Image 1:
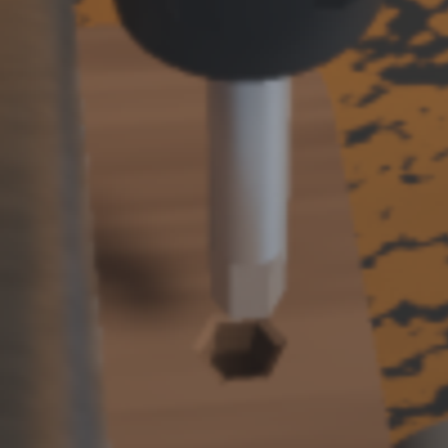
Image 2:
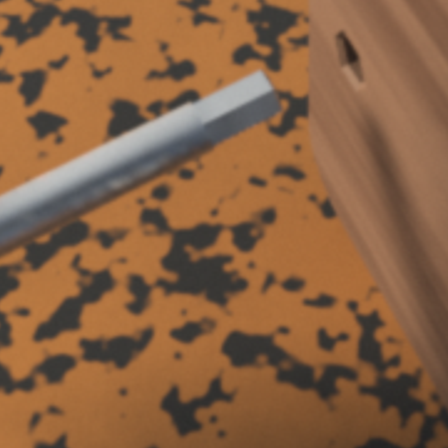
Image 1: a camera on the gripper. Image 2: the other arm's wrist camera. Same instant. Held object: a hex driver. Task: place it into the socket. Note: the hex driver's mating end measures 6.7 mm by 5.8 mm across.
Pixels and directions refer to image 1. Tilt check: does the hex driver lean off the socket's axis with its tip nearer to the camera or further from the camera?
nearer

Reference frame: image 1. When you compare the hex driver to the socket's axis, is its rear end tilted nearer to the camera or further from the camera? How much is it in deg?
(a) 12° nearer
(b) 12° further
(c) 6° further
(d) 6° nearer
c

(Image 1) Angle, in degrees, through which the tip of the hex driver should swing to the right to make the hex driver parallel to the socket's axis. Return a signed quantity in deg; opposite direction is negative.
-4

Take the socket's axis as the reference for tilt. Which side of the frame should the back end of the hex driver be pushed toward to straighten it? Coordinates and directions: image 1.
Right

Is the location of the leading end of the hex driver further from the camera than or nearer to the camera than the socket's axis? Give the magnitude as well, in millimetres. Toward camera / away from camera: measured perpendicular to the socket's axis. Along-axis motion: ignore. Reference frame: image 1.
further, 0.2 mm
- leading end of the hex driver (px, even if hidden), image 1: (247, 295)
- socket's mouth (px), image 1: (240, 345)
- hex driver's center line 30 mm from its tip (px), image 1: (248, 100)
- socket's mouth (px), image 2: (349, 61)
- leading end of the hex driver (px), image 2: (272, 90)
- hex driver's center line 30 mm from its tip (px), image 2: (53, 200)
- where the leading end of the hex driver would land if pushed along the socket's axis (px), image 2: (349, 62)
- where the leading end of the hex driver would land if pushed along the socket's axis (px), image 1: (239, 344)
